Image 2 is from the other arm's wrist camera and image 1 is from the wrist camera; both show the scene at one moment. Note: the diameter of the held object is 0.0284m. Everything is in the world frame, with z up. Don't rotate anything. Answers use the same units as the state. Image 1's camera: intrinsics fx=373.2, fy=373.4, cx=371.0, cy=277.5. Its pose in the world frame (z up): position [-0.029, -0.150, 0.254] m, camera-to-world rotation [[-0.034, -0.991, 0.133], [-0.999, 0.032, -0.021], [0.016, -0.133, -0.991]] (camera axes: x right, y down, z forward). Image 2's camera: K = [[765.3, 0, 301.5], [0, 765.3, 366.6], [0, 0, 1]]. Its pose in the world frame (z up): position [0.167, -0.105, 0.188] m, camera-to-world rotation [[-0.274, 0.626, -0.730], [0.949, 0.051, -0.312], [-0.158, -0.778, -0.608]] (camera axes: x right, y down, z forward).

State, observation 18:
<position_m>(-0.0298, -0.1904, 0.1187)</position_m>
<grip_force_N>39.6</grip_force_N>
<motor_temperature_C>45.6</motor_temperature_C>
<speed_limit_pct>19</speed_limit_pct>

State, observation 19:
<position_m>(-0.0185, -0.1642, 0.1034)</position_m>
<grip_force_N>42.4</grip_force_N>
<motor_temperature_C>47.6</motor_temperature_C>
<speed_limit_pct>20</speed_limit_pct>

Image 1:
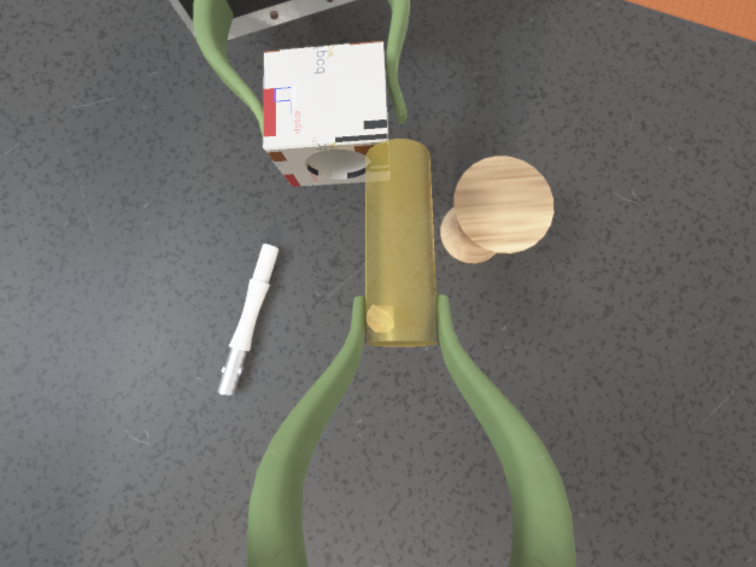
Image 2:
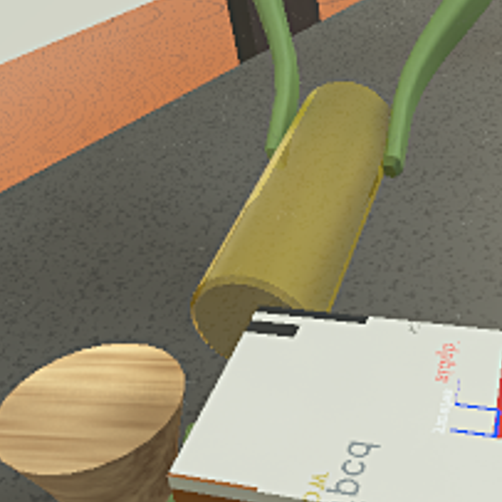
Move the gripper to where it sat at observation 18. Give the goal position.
(-0.0298, -0.1904, 0.1187)
